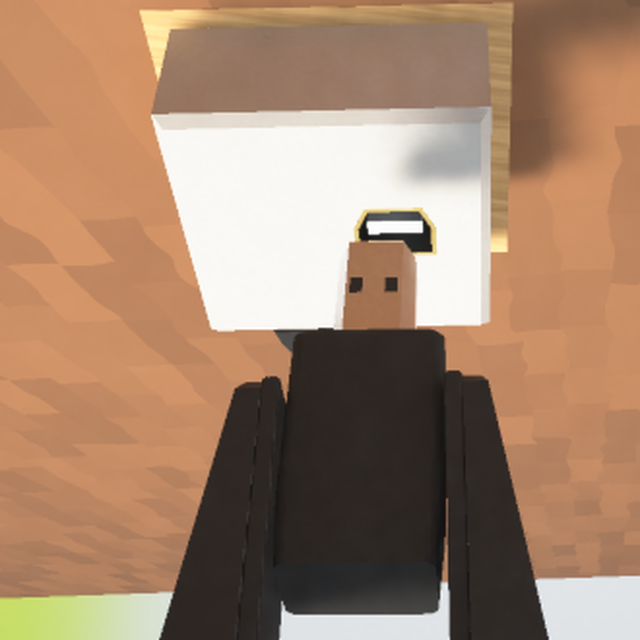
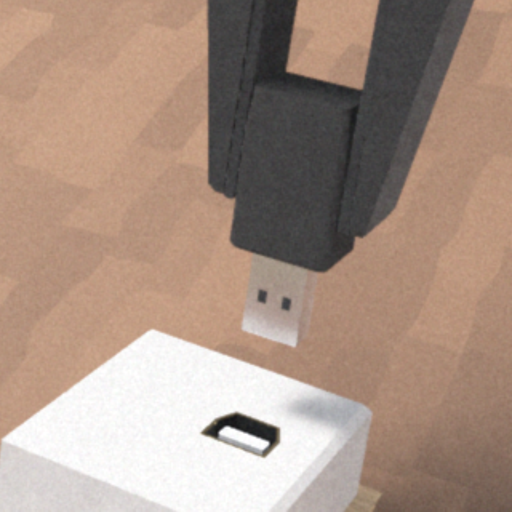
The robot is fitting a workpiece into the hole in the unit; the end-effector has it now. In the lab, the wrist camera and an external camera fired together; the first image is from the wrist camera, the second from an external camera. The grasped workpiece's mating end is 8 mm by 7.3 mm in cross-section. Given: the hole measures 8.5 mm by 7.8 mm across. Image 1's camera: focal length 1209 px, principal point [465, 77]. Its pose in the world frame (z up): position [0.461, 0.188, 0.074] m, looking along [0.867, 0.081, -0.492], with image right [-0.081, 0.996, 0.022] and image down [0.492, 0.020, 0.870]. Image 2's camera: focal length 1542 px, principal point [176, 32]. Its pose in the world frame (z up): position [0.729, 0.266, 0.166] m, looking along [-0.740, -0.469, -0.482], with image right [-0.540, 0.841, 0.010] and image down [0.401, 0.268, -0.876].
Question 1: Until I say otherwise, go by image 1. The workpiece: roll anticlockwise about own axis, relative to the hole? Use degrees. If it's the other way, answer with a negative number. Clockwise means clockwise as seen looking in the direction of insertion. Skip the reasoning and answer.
0
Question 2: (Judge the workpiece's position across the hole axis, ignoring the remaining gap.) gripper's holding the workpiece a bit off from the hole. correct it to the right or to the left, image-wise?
to the right
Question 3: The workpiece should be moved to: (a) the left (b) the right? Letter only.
b
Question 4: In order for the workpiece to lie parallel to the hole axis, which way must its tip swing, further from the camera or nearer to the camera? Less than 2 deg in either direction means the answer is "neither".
neither
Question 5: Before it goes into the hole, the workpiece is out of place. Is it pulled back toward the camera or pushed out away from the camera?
Pulled back
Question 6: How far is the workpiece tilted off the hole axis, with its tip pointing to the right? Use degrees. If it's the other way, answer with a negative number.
1
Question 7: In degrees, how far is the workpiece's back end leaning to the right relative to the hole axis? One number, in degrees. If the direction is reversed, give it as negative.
-1
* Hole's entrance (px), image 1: [395, 232]
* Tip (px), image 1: [378, 260]
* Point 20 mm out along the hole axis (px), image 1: [391, 383]
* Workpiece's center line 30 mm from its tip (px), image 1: [361, 537]
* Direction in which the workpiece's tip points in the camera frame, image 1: [0.00, -0.70, 0.72]
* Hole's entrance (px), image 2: [245, 432]
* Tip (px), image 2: [278, 330]
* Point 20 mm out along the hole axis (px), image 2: [267, 295]
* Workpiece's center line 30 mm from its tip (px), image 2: [310, 122]
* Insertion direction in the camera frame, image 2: [-0.14, 0.96, 0.25]
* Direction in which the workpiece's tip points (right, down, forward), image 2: [-0.12, 0.96, 0.24]
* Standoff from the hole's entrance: 11.1 mm
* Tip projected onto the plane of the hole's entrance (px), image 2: [266, 402]
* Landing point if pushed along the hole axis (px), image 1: [381, 180]
